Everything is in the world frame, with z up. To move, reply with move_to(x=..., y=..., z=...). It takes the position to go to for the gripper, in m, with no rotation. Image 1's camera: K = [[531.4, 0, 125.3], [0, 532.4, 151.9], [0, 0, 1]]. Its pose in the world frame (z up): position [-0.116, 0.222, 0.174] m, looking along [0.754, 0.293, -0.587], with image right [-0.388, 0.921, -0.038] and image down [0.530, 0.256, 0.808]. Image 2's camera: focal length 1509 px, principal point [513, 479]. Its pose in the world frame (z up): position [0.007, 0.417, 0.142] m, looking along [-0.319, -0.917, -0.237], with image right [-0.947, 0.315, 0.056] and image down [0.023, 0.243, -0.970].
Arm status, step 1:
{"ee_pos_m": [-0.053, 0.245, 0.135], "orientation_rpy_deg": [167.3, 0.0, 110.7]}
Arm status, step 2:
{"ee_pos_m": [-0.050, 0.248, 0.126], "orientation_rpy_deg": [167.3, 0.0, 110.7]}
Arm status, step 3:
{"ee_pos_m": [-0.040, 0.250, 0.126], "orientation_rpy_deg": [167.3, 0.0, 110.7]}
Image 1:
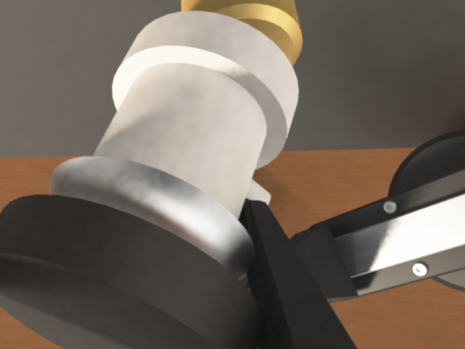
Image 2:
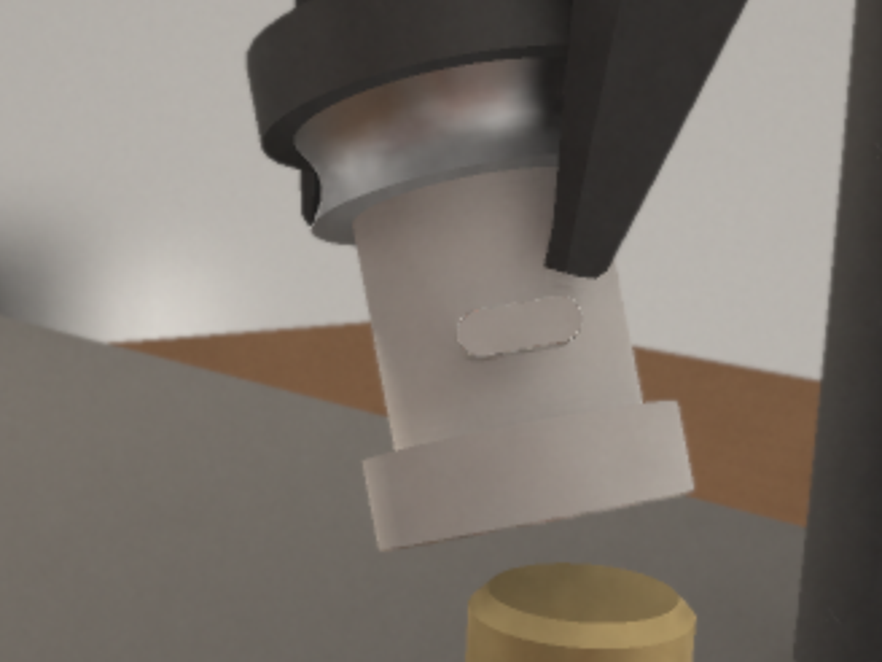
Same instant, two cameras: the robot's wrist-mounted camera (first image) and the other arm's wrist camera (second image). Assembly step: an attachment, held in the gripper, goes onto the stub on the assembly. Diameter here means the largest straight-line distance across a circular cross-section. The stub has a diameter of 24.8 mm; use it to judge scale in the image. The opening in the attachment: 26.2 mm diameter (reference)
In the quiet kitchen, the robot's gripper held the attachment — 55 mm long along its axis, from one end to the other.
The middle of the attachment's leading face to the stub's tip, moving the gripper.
move_to(x=-0.044, y=0.256, z=0.120)
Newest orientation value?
[167.3, 0.0, 110.7]
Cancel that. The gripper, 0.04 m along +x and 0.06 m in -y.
move_to(x=0.000, y=0.190, z=0.126)
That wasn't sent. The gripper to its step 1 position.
move_to(x=-0.053, y=0.245, z=0.135)
